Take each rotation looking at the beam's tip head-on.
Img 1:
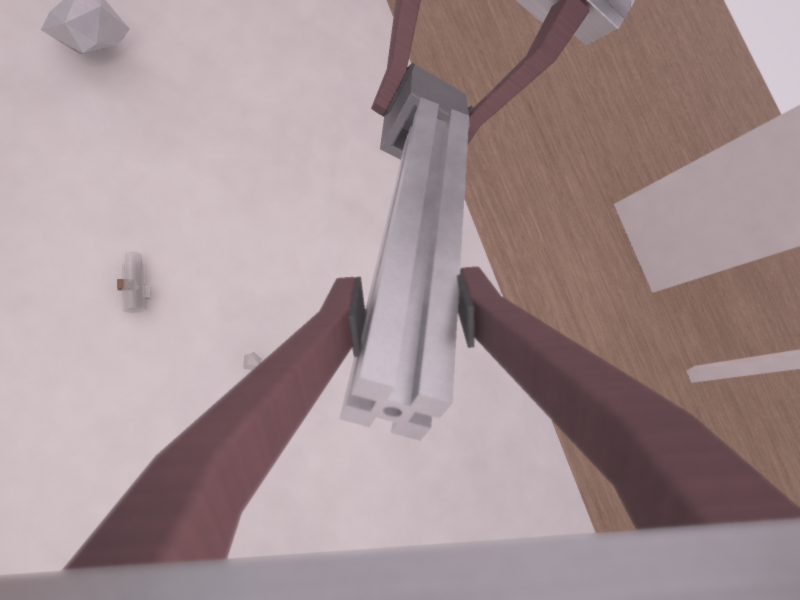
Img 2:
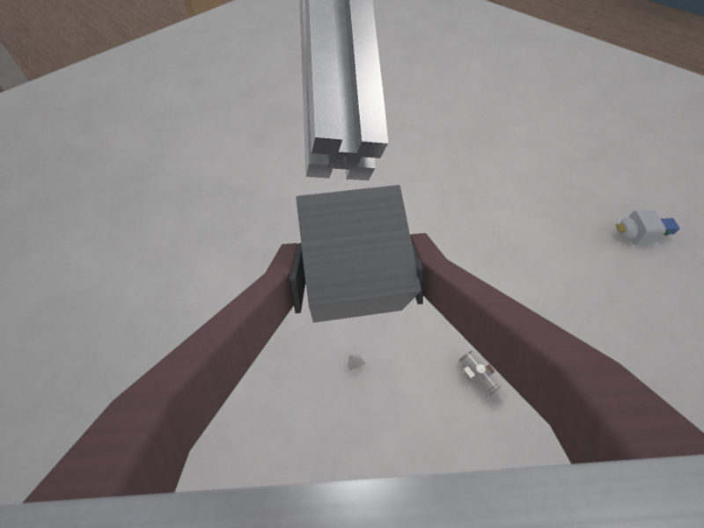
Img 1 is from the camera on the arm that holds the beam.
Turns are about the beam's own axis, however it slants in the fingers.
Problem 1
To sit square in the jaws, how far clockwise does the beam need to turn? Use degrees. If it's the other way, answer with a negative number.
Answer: 21.7

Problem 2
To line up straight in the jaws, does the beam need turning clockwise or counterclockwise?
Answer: Clockwise
